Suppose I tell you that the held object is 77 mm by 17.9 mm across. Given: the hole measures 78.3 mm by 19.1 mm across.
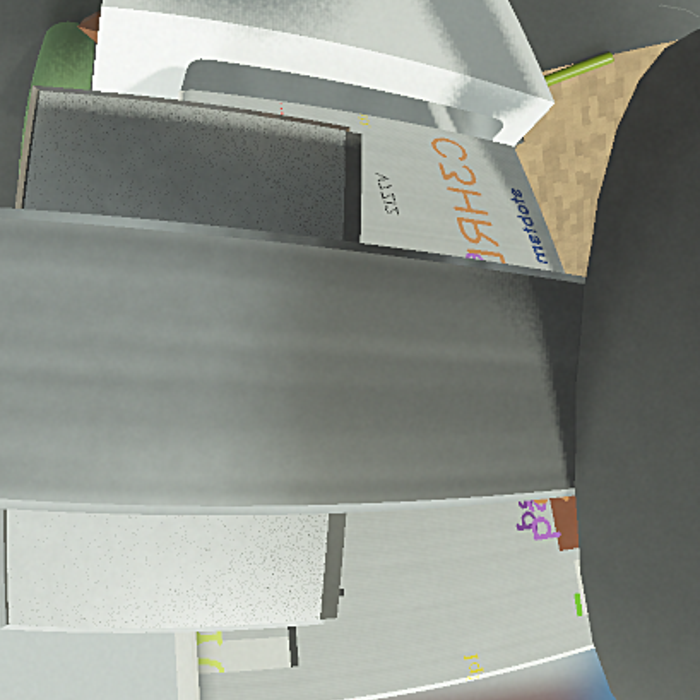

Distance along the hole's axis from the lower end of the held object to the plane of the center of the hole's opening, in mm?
11.6 mm

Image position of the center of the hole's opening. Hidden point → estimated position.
[350, 114]

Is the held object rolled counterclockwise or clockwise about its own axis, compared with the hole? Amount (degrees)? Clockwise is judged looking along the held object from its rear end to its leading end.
2° counterclockwise

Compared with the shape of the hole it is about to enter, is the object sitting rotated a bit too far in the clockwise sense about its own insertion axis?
No

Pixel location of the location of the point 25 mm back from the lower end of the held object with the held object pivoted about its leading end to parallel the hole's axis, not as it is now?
[369, 243]

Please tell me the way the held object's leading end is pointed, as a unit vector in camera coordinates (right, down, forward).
[-0.06, -0.87, 0.48]

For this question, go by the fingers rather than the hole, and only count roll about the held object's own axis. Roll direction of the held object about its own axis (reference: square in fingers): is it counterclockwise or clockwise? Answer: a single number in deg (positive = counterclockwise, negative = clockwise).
+2

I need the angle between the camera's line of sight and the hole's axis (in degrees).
49

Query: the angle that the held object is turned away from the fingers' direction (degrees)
63

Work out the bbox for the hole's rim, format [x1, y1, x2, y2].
[173, 56, 508, 165]

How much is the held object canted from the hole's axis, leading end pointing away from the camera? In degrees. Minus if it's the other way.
+6

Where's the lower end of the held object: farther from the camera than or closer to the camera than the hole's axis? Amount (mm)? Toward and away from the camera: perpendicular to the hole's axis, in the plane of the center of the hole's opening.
4.0 mm closer

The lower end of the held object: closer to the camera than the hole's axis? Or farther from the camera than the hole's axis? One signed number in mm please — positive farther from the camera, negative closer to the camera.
-4.0

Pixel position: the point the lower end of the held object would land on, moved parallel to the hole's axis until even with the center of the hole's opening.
[345, 103]

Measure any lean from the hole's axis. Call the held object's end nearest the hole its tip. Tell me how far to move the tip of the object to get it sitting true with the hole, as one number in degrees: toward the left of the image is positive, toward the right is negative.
-3°

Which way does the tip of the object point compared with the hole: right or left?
Left
